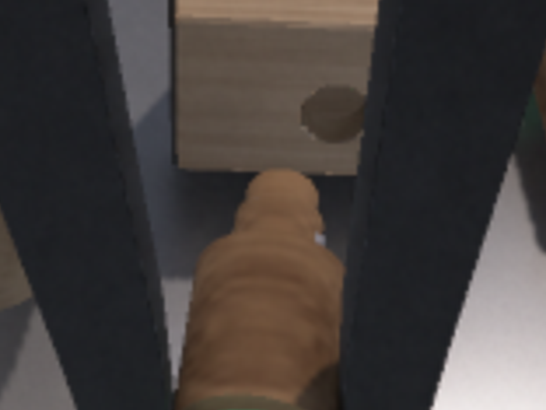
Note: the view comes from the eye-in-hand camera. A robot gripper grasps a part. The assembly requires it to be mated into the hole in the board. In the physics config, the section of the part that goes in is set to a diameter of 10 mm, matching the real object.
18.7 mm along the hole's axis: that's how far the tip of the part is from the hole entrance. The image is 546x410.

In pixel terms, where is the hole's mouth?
[335, 115]
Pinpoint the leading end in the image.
[283, 193]
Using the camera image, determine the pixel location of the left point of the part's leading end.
[249, 191]
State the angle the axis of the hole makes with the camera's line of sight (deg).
40
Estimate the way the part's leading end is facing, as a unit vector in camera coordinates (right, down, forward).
[0.10, -0.88, 0.47]
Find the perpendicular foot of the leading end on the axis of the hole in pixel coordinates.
[339, 203]
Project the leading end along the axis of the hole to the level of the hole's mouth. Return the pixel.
[281, 104]
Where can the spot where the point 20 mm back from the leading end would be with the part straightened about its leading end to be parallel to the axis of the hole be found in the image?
[284, 299]
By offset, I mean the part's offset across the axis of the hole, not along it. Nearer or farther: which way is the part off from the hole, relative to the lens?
Nearer
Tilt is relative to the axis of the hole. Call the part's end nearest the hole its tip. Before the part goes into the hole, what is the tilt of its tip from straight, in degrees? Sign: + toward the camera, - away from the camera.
+5°
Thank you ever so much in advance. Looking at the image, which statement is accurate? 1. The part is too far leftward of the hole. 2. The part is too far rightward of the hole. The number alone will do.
1
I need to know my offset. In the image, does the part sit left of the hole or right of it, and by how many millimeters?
Left of it, 7.9 mm
